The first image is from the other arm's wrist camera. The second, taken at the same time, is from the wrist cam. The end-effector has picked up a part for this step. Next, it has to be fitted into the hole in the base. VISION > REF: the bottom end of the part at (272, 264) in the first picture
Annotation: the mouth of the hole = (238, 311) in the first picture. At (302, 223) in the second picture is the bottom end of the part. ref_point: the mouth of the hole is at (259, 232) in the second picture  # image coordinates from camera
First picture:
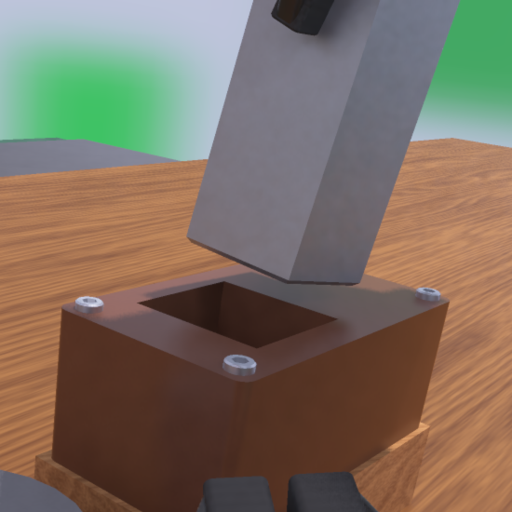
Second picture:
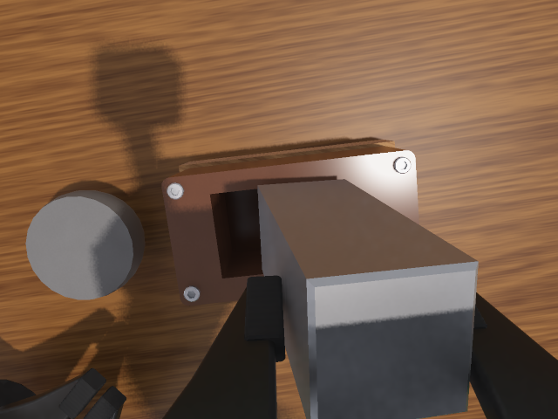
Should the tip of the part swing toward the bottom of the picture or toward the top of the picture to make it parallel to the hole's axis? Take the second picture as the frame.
Down
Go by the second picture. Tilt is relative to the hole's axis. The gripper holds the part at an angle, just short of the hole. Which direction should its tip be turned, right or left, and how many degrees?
Right, 9 degrees
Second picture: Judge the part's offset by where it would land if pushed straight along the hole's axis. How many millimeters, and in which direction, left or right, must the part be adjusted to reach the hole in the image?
17 mm, left
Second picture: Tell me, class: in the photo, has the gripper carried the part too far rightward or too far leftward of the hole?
It has carried it too far rightward.
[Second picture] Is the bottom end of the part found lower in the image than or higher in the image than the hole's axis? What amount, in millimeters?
5 mm higher
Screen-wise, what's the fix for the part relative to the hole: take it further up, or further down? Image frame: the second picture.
Take it further down on the screen.
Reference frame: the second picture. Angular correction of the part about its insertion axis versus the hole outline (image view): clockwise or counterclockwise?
counterclockwise
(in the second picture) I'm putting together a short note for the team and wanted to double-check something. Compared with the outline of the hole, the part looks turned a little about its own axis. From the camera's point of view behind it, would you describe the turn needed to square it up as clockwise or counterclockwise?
Counterclockwise
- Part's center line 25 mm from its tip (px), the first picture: (302, 168)
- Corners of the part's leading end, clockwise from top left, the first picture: (191, 242), (261, 248), (352, 285), (285, 283)
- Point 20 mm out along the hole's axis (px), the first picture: (250, 230)
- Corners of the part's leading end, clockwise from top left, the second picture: (260, 187), (340, 181), (341, 257), (264, 265)
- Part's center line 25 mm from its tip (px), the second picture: (317, 244)
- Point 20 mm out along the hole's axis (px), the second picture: (256, 245)
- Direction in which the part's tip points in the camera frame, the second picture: [-0.16, -0.24, 0.96]
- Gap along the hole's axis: 9 mm
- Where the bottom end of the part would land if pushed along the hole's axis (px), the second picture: (301, 219)
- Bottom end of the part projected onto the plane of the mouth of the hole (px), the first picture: (267, 295)
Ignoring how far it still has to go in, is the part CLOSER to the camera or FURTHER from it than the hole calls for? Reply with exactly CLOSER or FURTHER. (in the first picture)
FURTHER
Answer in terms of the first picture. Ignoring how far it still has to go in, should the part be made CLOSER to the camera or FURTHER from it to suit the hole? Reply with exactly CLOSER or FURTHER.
CLOSER
